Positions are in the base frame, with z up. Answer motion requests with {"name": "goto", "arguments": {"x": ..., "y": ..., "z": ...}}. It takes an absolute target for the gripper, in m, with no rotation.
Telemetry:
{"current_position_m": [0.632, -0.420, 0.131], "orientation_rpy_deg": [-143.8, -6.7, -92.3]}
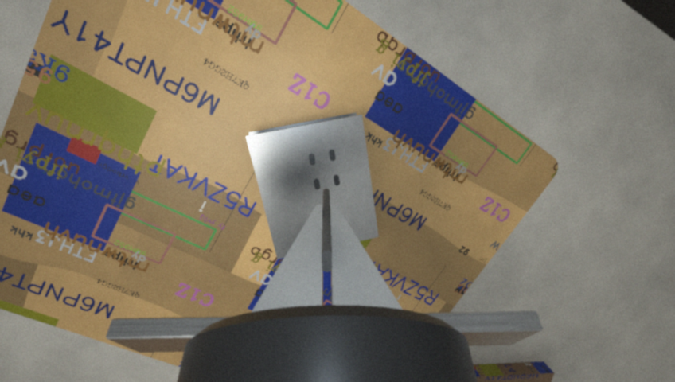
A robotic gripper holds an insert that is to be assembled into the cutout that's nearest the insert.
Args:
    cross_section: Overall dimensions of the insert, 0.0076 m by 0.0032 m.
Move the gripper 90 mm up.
{"name": "goto", "arguments": {"x": 0.632, "y": -0.420, "z": 0.221}}
